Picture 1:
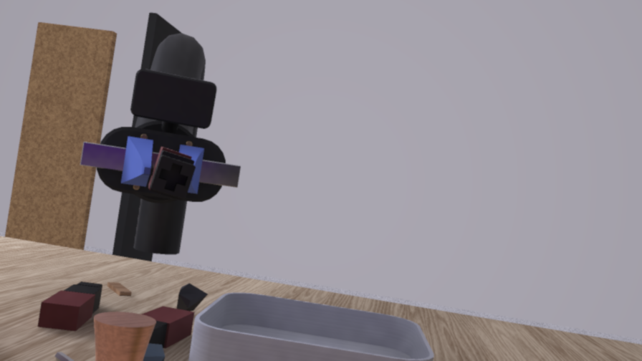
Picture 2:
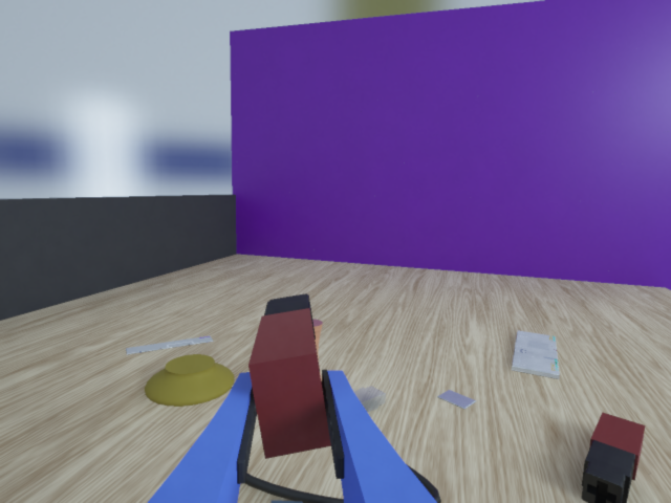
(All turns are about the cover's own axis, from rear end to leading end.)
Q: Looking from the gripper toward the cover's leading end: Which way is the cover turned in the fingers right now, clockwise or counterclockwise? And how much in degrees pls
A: counterclockwise, 9°

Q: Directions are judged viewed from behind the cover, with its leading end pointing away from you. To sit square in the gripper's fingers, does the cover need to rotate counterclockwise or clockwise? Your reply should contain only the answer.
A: clockwise

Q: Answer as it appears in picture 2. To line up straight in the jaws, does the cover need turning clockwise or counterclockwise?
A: clockwise
